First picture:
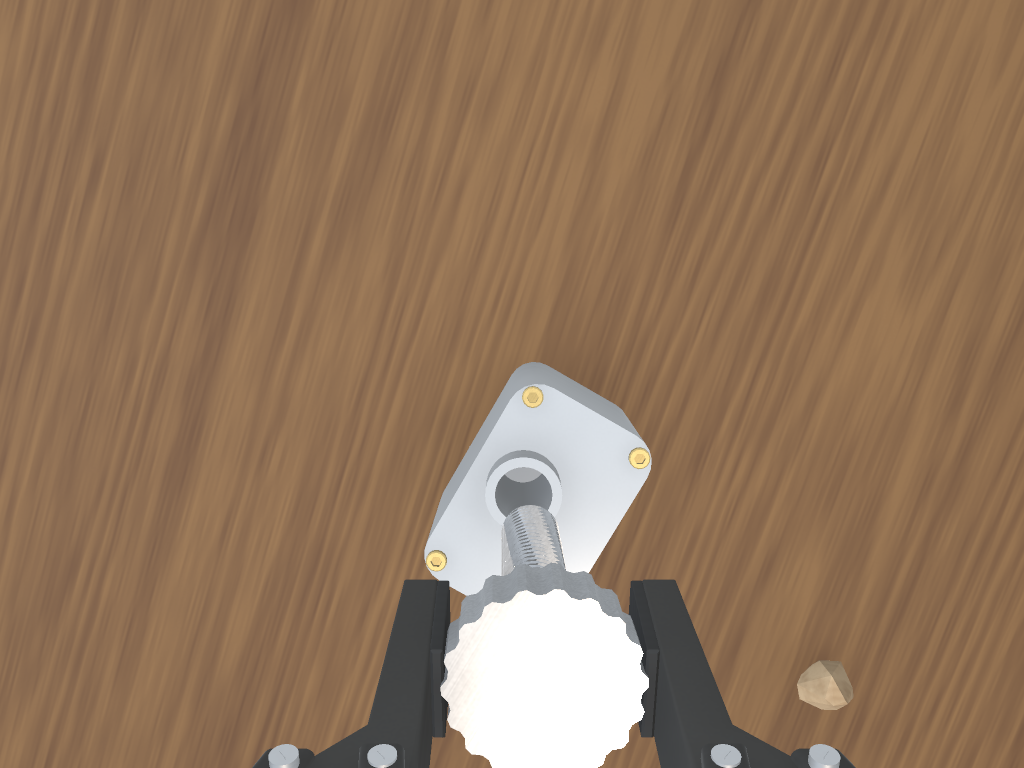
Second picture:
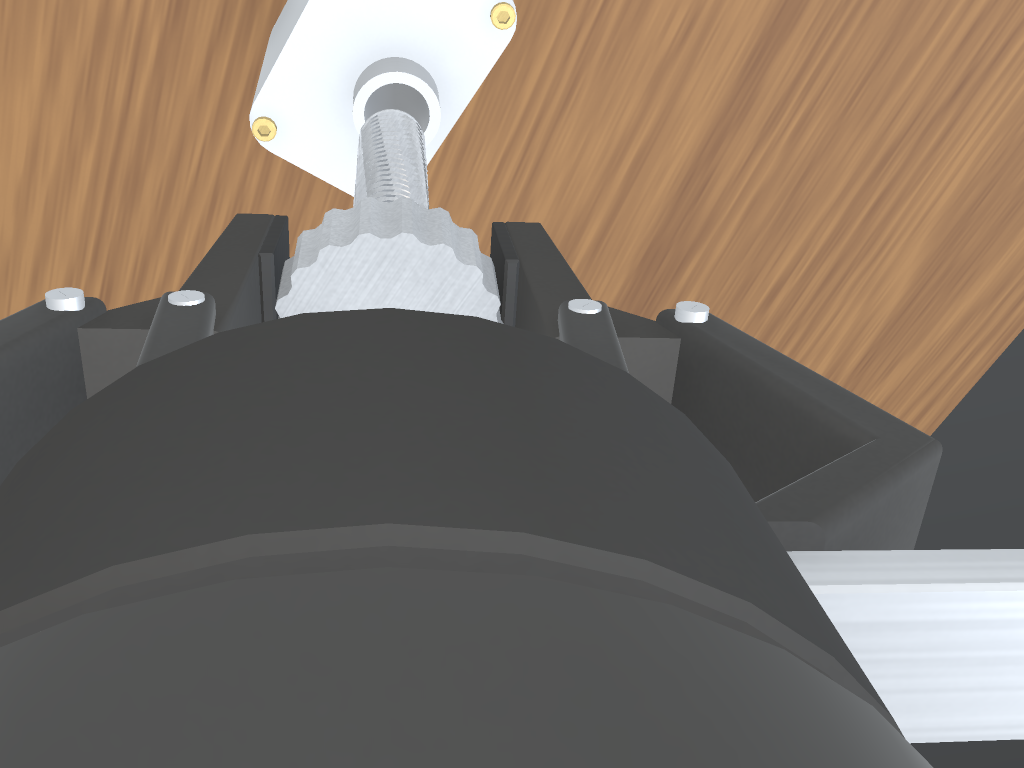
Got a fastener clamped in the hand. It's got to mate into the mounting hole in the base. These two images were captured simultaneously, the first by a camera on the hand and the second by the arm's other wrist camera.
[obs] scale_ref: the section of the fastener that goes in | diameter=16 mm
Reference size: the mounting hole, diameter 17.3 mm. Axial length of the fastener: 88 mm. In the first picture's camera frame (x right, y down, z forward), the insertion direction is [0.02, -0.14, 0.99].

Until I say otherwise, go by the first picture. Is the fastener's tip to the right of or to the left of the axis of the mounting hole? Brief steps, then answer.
Tip at (530, 531), mounting hole at (523, 495)
Gap along the axis ≈ 24.4 mm
Pushed straight in, it lands at (529, 507)
Its miss has a component of 5.4 px to the right
Scale that way ≈ 3.33 px/mm
Offset = 5.4 / 3.33 = 1.6 mm
So: right
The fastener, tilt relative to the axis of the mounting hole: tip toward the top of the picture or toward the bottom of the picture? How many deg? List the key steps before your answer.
Tip at (530, 531)
50 mm back along its center line: (536, 604)
If it were straight, that would be at (532, 595)
The difference has a component of 9.3 px toward the bottom of the picture
At about 4.3 px/mm, that's 9.3 / 4.3 = 2.2 mm
Its rear end leans asin(2.2 / 50) = 3° that way, so its tip points toward the top of the picture
So: 3° up
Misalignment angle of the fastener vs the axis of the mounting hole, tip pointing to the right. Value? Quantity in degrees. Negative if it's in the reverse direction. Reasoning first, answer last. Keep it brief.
Tip at (530, 531)
50 mm back along its center line: (536, 604)
If it were straight, that would be at (532, 595)
The difference has a component of 4.0 px to the right
At about 4.48 px/mm, that's 4.0 / 4.48 = 0.9 mm
Its rear end leans asin(0.9 / 50) = 1° that way, so its tip points to the left
So: -1
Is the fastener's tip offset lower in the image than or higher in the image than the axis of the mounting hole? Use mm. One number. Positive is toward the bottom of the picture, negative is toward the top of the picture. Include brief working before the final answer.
Tip at (530, 531), mounting hole at (523, 495)
Gap along the axis ≈ 24.4 mm
Pushed straight in, it lands at (529, 507)
Its miss has a component of 12.6 px toward the bottom of the picture
Scale that way ≈ 3.24 px/mm
Offset = 12.6 / 3.24 = 3.9 mm
So: +3.9
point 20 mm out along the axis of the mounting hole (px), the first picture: (524, 513)
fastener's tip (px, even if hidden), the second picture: (392, 139)
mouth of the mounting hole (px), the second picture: (397, 115)
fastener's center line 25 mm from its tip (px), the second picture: (391, 182)
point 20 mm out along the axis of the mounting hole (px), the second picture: (398, 147)
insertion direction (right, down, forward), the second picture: [-0.10, -0.62, 0.77]
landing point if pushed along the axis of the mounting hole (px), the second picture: (390, 100)
